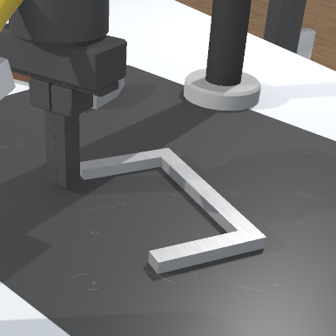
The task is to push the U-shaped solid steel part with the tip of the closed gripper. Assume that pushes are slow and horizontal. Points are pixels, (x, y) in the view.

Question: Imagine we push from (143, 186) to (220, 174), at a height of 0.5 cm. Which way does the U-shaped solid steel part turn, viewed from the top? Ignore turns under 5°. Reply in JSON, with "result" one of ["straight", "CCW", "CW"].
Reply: {"result": "CW"}
